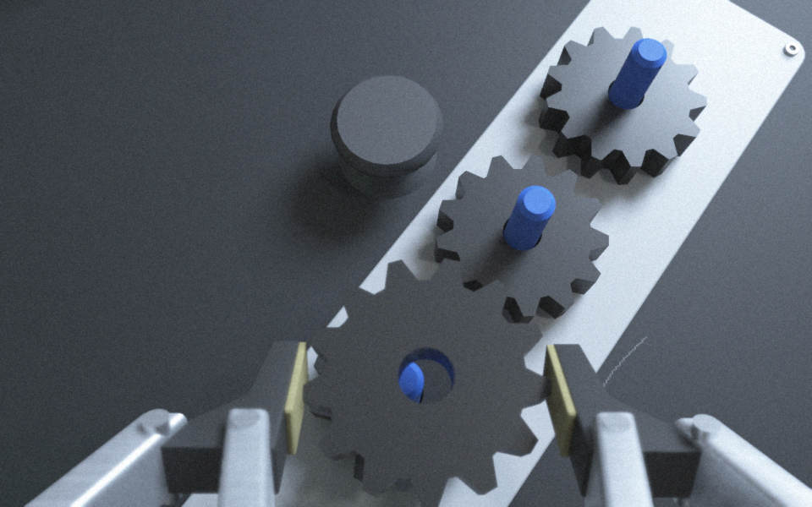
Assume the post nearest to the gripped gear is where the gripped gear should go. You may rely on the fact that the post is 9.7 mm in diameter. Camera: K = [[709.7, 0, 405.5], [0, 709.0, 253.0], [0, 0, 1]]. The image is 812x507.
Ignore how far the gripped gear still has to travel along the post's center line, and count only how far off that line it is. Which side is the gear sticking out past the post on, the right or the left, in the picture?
right

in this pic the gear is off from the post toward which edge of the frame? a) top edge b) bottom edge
b

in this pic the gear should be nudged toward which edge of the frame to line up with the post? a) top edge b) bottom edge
a

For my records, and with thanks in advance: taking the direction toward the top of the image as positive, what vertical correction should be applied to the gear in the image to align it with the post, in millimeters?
+3 mm
